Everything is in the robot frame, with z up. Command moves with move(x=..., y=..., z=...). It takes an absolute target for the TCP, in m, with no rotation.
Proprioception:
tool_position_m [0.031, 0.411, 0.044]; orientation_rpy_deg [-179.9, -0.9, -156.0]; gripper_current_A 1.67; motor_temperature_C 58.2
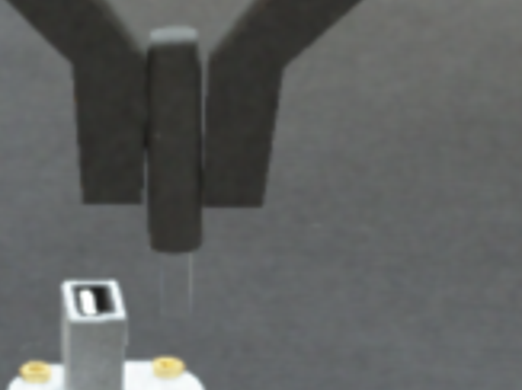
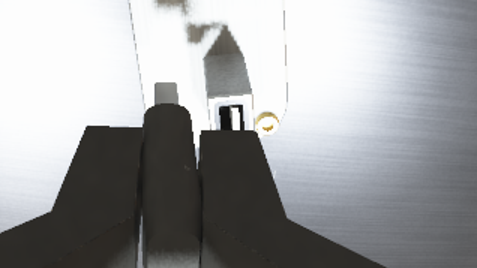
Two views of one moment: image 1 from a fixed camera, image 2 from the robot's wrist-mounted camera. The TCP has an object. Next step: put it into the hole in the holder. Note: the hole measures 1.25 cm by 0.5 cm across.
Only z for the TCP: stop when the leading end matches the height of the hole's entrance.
move(x=0.031, y=0.411, z=0.042)
